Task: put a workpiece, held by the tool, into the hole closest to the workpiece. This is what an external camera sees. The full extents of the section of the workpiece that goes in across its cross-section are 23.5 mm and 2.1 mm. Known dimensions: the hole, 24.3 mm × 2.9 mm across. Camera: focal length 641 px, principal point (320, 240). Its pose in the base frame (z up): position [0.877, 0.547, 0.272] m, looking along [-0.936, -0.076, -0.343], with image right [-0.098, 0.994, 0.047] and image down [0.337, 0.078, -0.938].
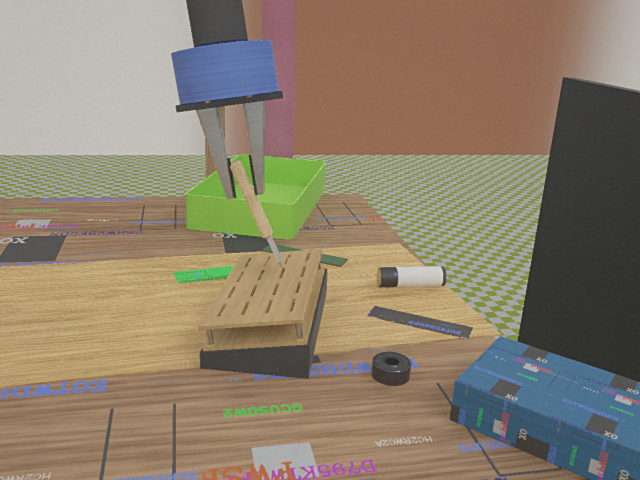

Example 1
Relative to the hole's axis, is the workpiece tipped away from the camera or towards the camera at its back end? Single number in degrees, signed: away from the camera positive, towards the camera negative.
3
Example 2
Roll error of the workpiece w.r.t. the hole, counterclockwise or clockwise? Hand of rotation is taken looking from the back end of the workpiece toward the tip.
Counterclockwise
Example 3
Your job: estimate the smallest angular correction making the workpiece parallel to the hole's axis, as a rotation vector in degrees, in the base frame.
[-16, 0, 0]
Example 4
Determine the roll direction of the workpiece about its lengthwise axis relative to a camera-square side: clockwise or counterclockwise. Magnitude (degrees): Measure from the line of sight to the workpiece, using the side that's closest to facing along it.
7° clockwise
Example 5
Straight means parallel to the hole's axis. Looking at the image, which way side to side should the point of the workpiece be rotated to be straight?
Left
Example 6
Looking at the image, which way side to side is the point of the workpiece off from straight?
Right
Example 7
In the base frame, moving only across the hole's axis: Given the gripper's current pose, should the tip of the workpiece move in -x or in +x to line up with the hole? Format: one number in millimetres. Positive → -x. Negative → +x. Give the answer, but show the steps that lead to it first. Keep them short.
Move right ≈ -1.4 mm, along [-0.21, 0.96, 0.17]
Move away from the camera ≈ 1.5 mm, along [-0.98, -0.21, -0.04]
x: -1.4 × -0.21 + 1.5 × -0.98 = -1.2 mm
Answer: 1.2
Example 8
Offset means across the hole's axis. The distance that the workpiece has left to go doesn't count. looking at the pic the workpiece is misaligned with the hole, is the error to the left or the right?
to the right
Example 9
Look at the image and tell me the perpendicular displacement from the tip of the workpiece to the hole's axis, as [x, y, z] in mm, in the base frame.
[-1.2, -1.6, -0.3]
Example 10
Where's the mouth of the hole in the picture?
(282, 273)
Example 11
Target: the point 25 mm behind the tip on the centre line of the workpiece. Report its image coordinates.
(271, 241)
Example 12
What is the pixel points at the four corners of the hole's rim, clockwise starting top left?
(282, 268), (285, 268), (281, 278), (278, 278)
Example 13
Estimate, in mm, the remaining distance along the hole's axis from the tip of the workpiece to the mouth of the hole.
7.5 mm
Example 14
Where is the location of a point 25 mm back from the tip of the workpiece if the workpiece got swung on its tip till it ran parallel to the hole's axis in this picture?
(278, 239)
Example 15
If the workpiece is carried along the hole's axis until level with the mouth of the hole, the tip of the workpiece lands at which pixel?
(283, 273)
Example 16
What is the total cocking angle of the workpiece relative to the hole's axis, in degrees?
16
